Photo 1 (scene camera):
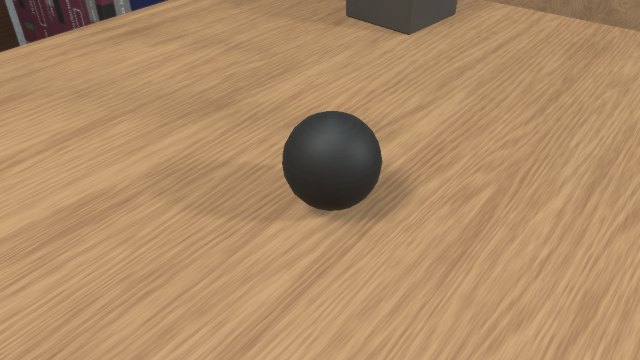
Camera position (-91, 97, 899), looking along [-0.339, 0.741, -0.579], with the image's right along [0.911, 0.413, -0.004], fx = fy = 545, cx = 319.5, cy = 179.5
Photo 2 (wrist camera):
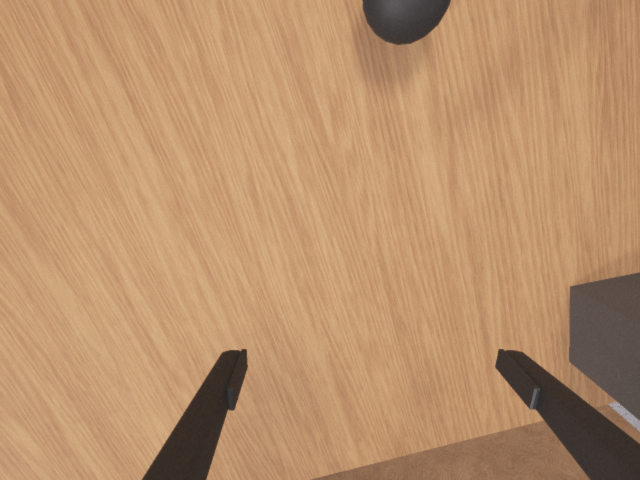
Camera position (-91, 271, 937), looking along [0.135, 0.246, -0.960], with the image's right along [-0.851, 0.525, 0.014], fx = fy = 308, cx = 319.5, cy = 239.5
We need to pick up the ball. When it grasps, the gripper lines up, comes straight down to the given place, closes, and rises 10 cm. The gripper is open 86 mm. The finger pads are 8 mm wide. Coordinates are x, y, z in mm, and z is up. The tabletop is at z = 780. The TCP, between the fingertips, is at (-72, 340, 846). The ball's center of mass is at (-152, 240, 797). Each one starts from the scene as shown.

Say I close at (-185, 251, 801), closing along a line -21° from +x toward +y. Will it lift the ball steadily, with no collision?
No

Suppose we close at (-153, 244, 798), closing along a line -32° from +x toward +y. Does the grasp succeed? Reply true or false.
true

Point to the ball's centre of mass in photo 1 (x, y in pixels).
(331, 160)
